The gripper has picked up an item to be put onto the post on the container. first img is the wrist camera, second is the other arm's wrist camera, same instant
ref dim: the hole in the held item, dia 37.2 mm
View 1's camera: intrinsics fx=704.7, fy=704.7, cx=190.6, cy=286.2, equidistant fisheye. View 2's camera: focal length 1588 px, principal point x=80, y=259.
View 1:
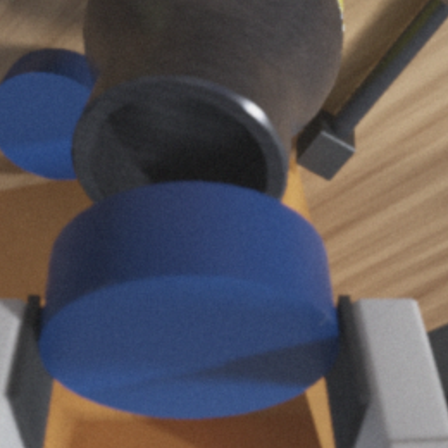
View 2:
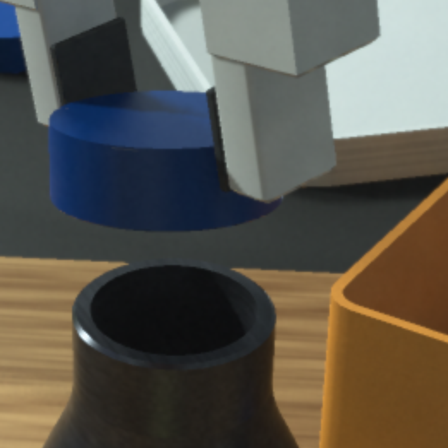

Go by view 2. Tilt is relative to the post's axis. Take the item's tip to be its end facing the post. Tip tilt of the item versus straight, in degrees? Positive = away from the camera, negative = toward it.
-12°
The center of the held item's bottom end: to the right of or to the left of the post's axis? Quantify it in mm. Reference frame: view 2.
1.6 mm left
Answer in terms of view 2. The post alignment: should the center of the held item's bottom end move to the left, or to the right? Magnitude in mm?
1.6 mm right
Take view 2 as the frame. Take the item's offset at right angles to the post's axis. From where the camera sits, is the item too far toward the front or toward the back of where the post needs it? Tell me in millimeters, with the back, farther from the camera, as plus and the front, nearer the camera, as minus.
+5.1 mm
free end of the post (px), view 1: x=177, y=171
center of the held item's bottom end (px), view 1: x=188, y=273
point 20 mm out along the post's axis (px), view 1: x=154, y=260
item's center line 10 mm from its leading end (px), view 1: x=189, y=333
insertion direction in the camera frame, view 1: [0.15, -0.75, 0.65]
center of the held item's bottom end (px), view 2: x=166, y=196
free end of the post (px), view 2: x=173, y=308
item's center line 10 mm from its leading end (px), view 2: x=166, y=140
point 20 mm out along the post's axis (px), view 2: x=175, y=210
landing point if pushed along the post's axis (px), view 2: x=165, y=292
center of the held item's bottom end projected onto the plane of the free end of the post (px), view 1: x=206, y=184
